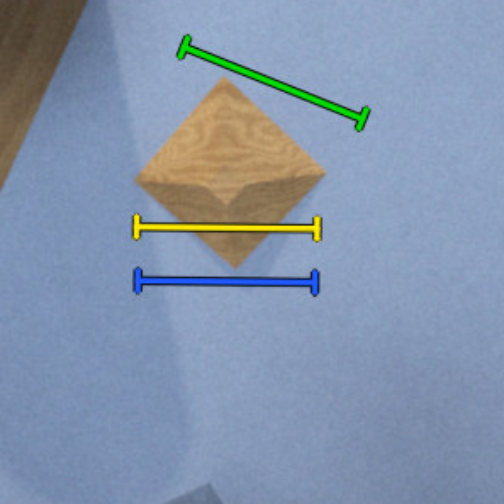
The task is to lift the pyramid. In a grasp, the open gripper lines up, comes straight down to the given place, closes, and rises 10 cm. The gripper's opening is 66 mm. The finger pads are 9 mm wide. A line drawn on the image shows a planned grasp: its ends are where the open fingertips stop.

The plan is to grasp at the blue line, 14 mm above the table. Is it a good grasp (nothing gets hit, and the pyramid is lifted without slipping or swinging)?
No
